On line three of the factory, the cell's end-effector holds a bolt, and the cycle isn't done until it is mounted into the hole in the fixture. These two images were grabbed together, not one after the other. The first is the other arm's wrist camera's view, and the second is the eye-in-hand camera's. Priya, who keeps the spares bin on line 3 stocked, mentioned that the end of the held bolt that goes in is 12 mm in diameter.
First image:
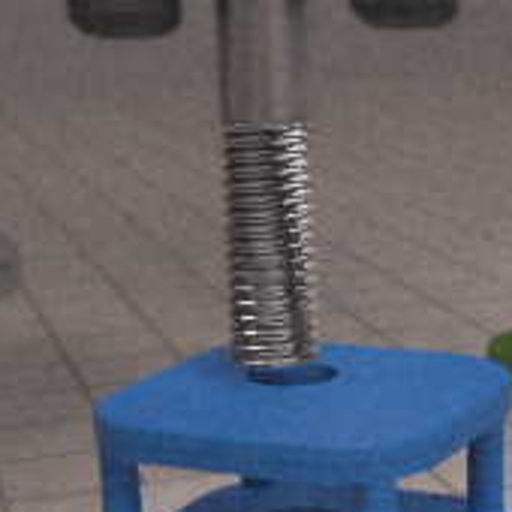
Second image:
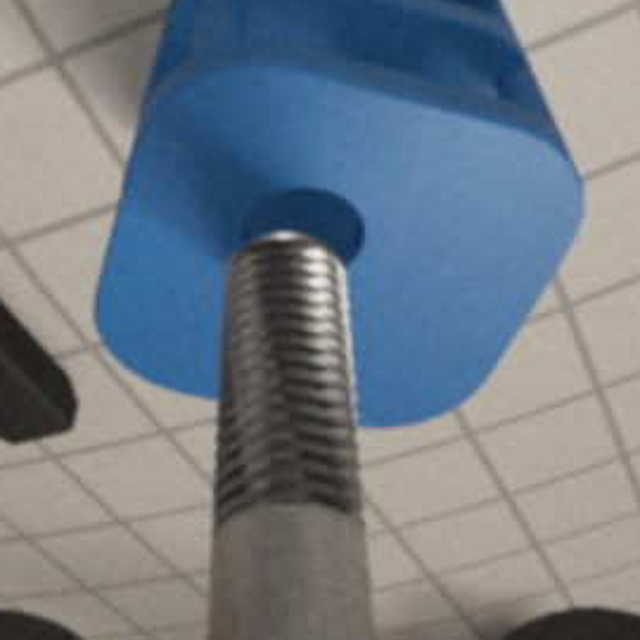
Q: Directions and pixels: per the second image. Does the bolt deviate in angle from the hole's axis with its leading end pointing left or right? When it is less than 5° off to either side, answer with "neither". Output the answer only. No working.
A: neither
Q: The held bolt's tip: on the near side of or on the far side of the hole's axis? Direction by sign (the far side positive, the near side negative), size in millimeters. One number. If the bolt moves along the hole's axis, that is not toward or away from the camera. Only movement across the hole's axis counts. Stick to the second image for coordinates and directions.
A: +3
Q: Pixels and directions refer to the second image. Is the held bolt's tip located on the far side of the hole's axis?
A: yes
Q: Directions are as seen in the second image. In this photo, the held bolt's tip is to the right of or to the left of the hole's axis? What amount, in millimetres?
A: left, 2 mm
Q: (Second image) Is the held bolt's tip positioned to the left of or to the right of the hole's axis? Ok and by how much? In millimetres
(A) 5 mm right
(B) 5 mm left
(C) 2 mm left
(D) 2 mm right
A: C
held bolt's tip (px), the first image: [273, 361]
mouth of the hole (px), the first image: [292, 374]
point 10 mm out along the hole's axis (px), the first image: [289, 300]
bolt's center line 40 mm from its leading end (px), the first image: [263, 54]
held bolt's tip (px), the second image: [284, 272]
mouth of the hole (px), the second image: [303, 235]
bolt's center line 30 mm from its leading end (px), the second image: [288, 527]
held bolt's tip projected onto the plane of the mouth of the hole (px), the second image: [284, 256]
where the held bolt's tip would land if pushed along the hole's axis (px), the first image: [274, 379]
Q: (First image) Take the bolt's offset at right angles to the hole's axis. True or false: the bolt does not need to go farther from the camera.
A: False
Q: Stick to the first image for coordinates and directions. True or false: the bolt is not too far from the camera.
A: True
